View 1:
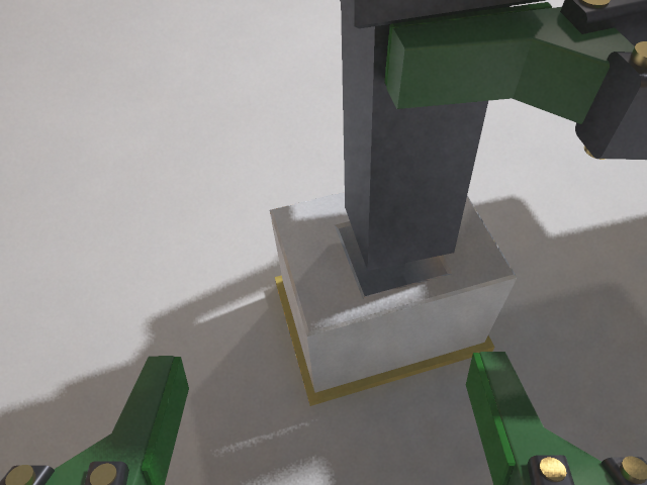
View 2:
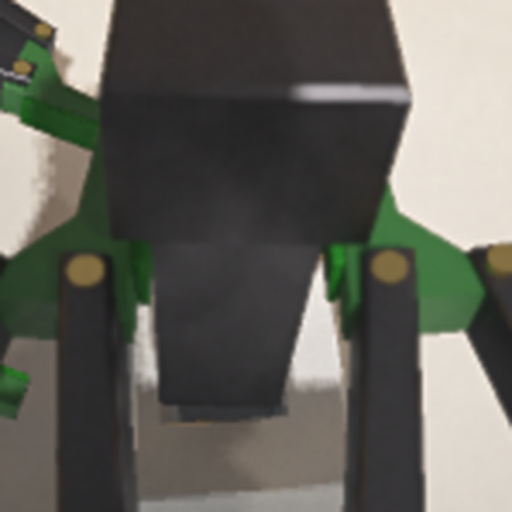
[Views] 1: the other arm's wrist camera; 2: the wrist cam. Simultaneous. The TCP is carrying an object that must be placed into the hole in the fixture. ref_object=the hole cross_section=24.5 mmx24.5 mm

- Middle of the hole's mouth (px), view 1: (391, 248)
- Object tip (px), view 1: (397, 229)
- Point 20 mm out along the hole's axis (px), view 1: (396, 203)
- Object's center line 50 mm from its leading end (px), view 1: (412, 62)
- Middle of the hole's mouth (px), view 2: (221, 367)
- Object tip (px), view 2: (219, 355)
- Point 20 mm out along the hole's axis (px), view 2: (216, 325)
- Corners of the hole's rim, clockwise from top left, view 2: (163, 323), (272, 315), (283, 413), (165, 421)
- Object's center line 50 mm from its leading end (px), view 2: (232, 219)
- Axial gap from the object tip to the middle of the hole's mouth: 8.7 mm
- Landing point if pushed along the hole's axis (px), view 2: (221, 372)
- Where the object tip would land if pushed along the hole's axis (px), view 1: (394, 247)
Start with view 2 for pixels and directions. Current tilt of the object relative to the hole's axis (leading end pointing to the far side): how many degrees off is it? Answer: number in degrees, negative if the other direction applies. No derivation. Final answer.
1
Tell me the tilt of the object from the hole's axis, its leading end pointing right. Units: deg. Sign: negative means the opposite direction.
-5
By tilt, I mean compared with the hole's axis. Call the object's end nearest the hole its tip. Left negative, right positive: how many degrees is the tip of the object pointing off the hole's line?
-5°
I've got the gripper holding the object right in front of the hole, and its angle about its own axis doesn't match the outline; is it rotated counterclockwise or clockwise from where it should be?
It's rotated 3° clockwise from where it should be.
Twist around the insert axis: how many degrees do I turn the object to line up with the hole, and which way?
3°, counterclockwise
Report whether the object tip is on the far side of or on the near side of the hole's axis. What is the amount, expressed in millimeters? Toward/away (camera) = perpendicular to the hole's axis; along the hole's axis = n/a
Near side, 1.1 mm
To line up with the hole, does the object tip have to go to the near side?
No
